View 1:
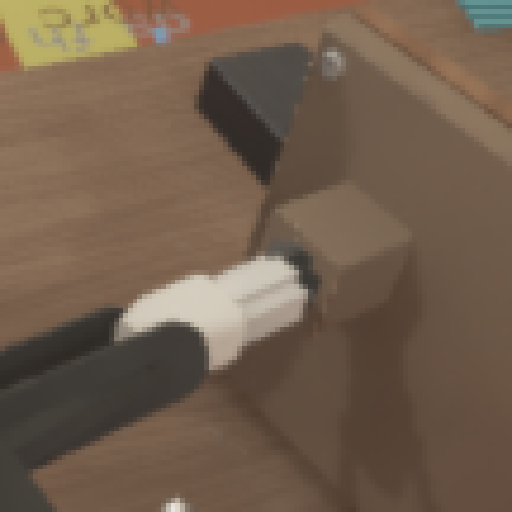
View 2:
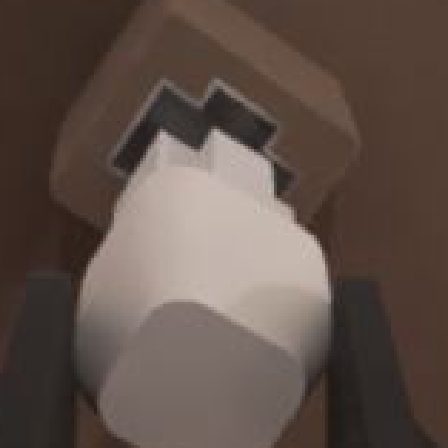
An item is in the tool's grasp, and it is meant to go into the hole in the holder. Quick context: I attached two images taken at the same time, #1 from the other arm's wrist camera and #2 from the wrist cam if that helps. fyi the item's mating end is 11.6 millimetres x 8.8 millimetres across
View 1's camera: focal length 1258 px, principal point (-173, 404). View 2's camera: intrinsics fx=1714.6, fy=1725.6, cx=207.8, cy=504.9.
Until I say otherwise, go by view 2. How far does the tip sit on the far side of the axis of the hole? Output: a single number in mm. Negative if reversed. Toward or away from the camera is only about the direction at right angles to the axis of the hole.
2.0
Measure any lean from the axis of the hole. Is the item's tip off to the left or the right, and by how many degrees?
The right, 2°
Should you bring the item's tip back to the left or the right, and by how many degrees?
The left, 2°
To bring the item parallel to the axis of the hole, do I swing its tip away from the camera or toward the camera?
Away
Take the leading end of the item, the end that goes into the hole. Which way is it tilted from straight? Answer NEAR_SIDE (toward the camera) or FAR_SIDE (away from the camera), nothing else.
NEAR_SIDE
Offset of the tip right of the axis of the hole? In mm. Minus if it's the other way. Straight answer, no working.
-0.1
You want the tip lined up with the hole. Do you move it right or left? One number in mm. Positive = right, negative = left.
0.1
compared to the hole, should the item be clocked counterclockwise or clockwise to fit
clockwise
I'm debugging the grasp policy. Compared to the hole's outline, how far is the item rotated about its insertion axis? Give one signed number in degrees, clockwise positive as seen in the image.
-4°
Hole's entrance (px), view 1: (292, 272)
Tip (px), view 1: (282, 287)
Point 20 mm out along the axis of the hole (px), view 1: (205, 308)
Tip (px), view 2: (204, 205)
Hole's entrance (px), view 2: (203, 169)
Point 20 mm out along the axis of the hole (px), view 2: (210, 255)
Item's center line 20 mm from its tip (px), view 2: (203, 307)
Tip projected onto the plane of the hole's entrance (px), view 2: (203, 194)
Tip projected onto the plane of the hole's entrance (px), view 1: (294, 282)
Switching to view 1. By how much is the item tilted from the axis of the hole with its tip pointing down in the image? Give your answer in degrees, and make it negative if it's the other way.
-1
